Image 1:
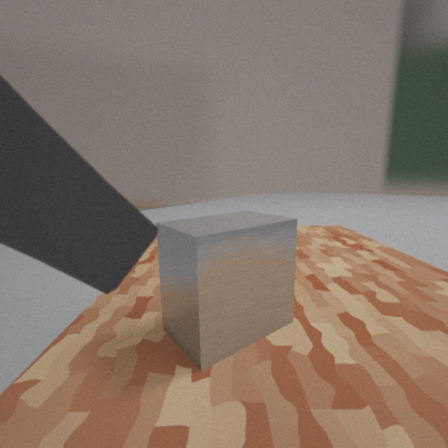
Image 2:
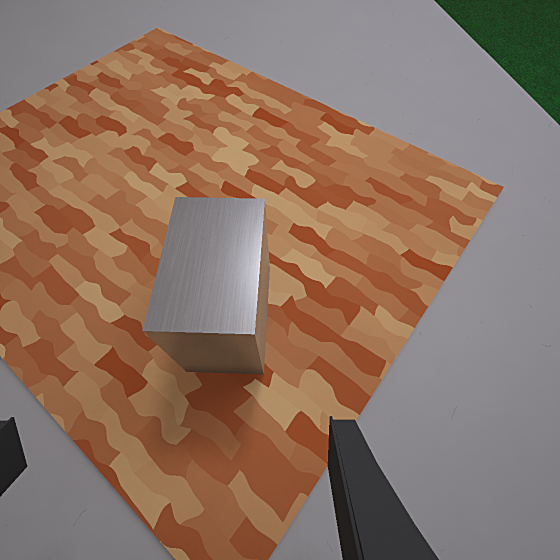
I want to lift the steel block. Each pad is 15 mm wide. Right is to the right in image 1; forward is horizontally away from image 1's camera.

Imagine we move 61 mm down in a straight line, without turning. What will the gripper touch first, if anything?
The table
